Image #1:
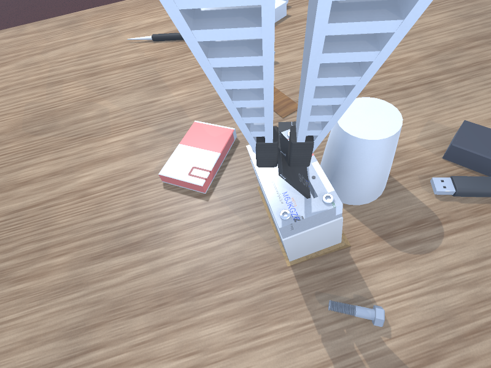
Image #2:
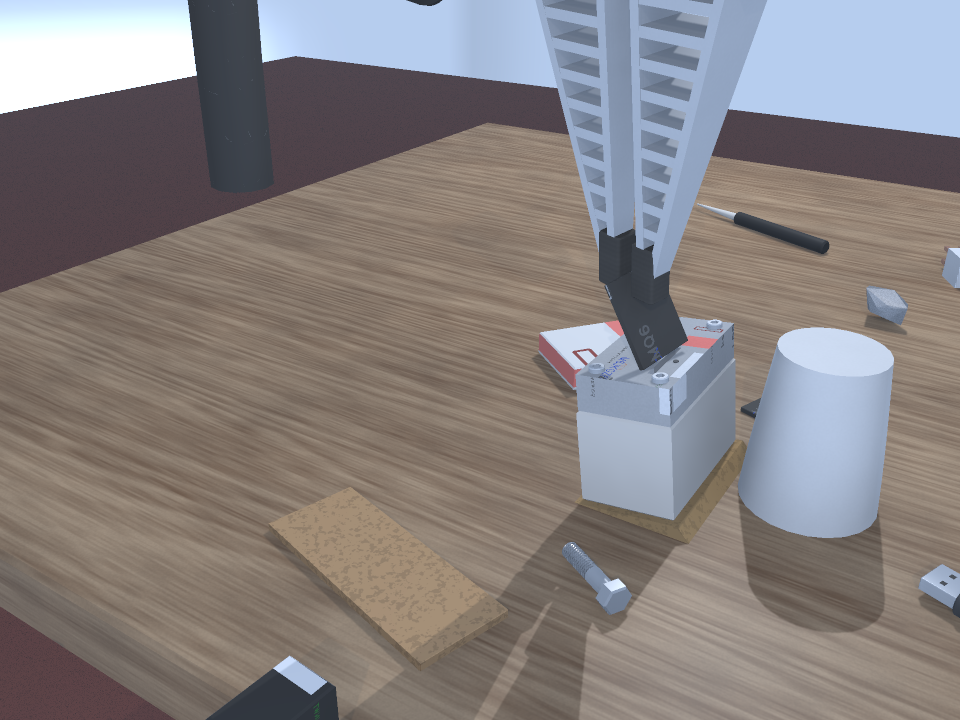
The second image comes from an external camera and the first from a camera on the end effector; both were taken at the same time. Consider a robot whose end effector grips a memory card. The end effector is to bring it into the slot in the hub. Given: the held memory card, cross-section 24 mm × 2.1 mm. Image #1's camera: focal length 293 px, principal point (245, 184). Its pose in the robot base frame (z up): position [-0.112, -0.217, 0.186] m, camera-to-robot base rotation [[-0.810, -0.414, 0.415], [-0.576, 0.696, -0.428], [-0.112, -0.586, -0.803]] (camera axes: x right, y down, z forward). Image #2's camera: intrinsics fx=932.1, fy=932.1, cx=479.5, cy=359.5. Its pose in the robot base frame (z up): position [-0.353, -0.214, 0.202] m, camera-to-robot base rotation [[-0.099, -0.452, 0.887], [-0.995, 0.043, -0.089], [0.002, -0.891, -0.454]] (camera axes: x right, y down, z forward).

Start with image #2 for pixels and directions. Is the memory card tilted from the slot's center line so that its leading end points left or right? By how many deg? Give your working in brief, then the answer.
Leading end at (664, 355)
30 mm back along its center line: (631, 276)
If it were straight, that would be at (662, 273)
The difference has a component of 30.5 px left
At about 2.99 px/mm, that's 30.5 / 2.99 = 10.2 mm
Its tail end leans asin(10.2 / 30) = 20° that way, so its leading end points right
Answer: 20° right

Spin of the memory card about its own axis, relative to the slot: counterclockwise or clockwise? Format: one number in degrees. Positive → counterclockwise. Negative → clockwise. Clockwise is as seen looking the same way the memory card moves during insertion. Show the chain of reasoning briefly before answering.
Across its leading end, its midline runs from (641, 370) to (686, 340)
Matched to the slot, that would run from (650, 368) to (677, 342)
So it's rolled about 18° clockwise
Answer: -18

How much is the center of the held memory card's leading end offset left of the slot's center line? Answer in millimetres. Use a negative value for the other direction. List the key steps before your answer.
Leading end at (664, 355), slot at (664, 360)
Gap along the axis ≈ 1.9 mm
Pushed straight in, it lands at (664, 360)
Its miss has a component of 0.3 px left
Scale that way ≈ 2.92 px/mm
Offset = 0.3 / 2.92 = 0.1 mm
Answer: +0.1

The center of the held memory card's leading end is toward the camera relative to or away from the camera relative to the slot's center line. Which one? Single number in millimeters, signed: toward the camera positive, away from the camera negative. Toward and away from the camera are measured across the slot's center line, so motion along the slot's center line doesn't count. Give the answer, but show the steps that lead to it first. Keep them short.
Image #2: leading end at (664, 355), slot at (664, 360)
Image #1: leading end at (306, 178), slot at (306, 180)
Let g be the gap along the axis, d the offset away from image #2's camera, and s the offset to the right in image #2
s ≈ -0.1 mm
In image #2 it looks 1.7 mm out along the axis: 0.92 g + 0.4 d = 1.7
In image #1 it looks 0.0 mm across the axis (right is positive): -0.66 d + 0.75 s = 0.0
Solving: g = 1.9 mm, d = -0.1 mm
Answer: +0.1

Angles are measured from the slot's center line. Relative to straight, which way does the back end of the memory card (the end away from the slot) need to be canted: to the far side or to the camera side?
Camera side

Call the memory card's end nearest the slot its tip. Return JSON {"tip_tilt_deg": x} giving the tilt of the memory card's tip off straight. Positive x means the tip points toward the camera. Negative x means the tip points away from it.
{"tip_tilt_deg": 9}
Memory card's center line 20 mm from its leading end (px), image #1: (290, 162)
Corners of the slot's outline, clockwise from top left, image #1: (296, 165), (300, 163), (318, 196), (313, 198)
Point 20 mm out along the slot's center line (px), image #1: (304, 157)
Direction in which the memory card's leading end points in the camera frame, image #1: [0.56, 0.37, 0.74]
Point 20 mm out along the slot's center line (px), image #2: (663, 306)
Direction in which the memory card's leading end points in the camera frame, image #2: [0.41, 0.90, 0.17]
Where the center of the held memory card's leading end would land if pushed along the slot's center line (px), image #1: (306, 180)
